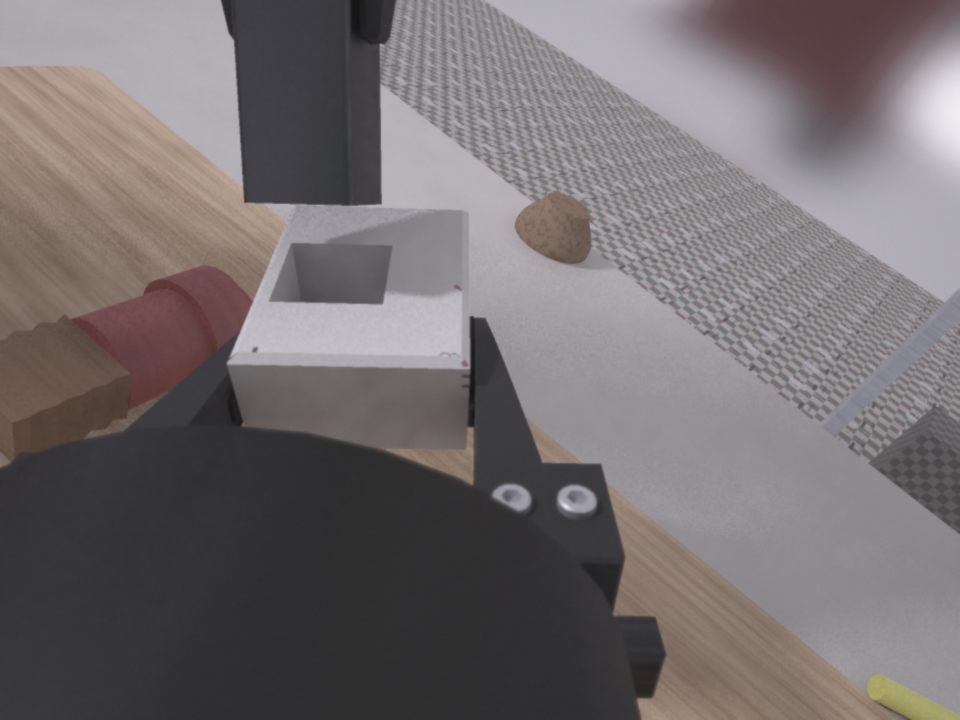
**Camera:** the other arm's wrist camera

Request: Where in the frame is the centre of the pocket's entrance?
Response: (334, 271)

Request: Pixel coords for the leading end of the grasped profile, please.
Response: (317, 203)

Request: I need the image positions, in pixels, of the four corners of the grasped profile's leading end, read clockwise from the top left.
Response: (240, 202), (287, 201), (383, 204), (352, 206)

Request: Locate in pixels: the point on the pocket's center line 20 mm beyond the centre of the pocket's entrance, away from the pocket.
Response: (322, 176)

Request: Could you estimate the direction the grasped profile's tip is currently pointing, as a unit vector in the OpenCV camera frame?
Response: [-0.03, 0.97, 0.25]

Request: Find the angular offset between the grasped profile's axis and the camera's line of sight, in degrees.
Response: 89 deg

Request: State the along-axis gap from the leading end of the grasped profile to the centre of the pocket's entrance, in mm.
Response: 13.5 mm

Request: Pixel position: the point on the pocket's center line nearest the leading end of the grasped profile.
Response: (326, 210)

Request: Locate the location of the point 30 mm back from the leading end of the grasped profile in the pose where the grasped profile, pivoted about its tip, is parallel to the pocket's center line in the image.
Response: (293, 28)

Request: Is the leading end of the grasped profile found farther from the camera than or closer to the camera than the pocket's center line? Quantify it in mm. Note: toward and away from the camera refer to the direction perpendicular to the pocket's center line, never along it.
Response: Farther, 2.8 mm

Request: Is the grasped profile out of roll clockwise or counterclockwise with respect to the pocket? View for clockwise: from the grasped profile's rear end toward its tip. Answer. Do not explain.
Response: Clockwise

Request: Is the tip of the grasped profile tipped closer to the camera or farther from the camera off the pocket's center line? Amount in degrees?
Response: Closer, 26 deg

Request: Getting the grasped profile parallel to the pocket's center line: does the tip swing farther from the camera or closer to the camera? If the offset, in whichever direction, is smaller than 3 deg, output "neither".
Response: Farther

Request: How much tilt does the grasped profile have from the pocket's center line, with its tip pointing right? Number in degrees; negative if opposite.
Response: -5
